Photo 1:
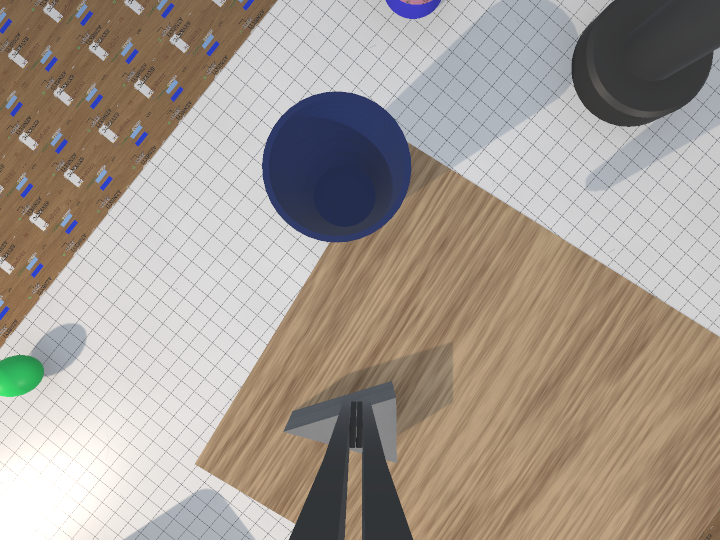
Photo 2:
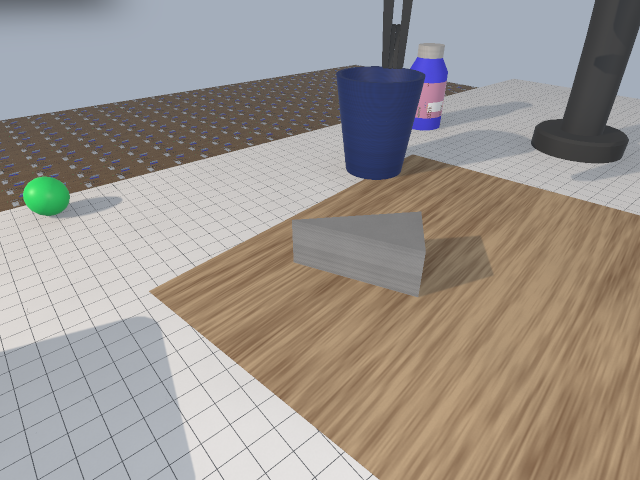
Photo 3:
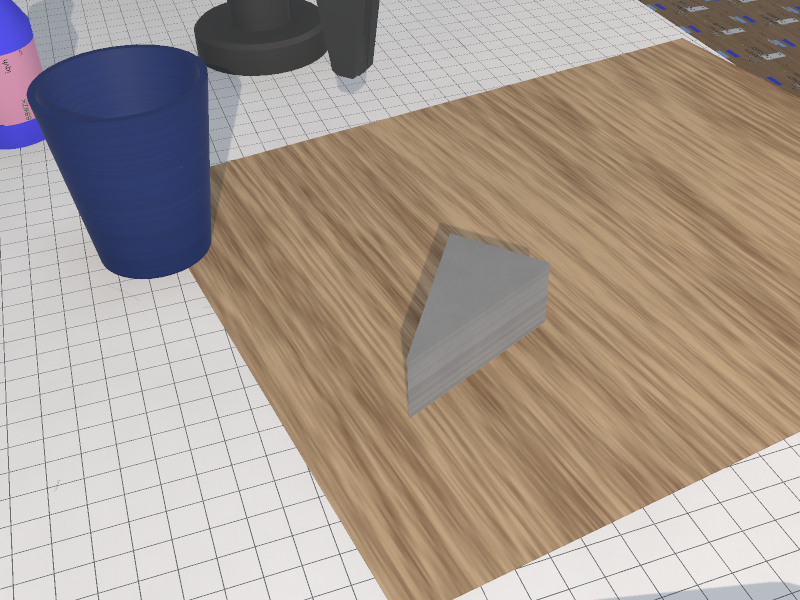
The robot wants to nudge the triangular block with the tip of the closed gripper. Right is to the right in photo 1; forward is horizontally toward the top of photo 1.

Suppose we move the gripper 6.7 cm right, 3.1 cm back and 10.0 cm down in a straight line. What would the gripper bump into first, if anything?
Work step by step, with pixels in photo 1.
Path of the gripper's tip: [356, 410] to [447, 391]
Height above the table: 11.3 cm to 1.3 cm
Nothing is in the way.
Answer: Nothing
